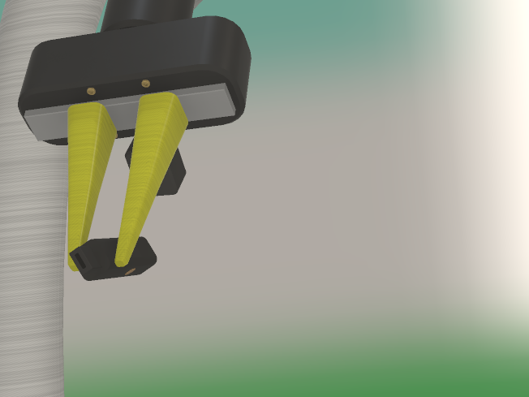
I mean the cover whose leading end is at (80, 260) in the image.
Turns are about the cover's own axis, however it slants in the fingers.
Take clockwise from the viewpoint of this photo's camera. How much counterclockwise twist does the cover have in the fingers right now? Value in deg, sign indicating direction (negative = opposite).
27
